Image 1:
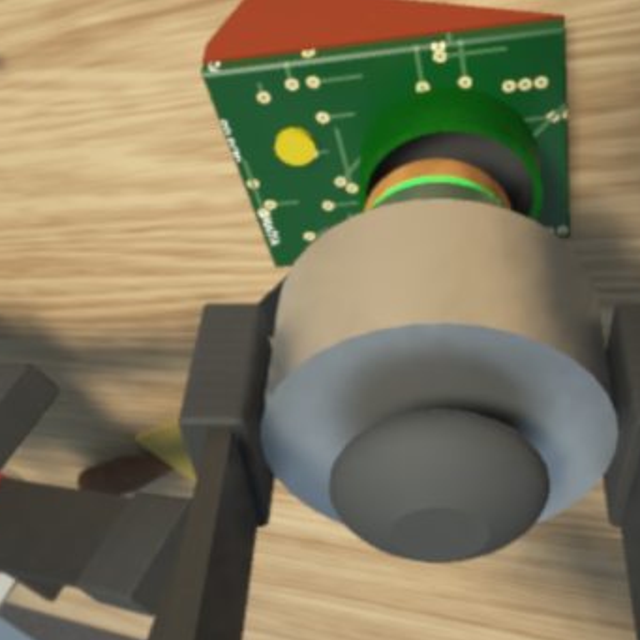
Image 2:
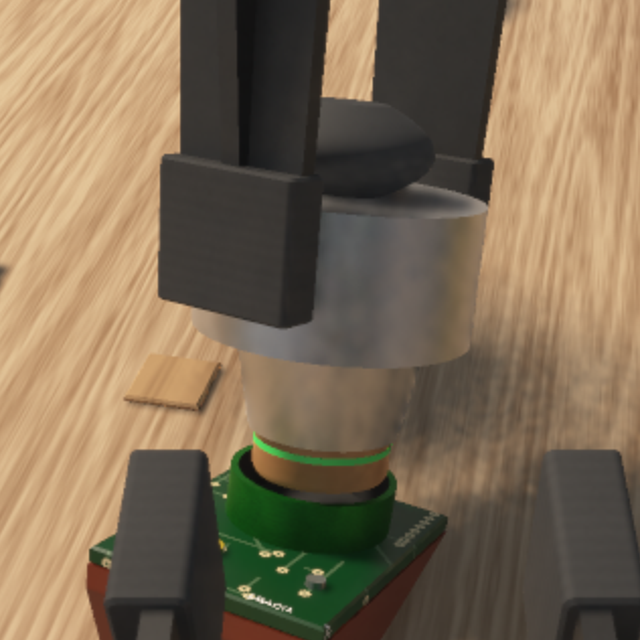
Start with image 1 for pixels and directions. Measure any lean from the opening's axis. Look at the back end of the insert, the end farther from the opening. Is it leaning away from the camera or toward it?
Toward it
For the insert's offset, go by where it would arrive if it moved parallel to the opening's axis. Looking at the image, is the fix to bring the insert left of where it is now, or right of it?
The fix is to bring it right.
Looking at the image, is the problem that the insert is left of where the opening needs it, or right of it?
It's left of it.
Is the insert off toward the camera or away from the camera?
away from the camera
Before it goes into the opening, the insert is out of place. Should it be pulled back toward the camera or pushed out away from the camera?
Pulled back
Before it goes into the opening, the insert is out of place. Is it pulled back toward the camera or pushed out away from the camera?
Pushed out
